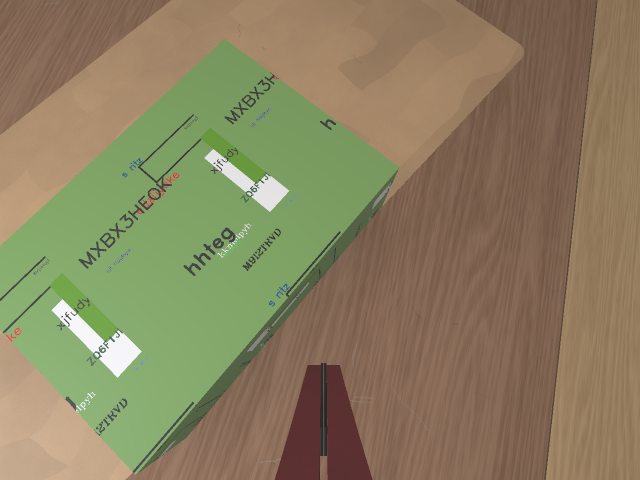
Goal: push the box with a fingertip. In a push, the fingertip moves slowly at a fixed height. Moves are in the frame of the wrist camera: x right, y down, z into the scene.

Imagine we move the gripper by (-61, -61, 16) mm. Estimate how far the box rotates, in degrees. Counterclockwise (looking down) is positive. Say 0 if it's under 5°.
0

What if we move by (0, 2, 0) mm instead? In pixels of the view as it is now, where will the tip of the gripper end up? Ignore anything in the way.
(323, 380)

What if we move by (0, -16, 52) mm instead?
(322, 313)
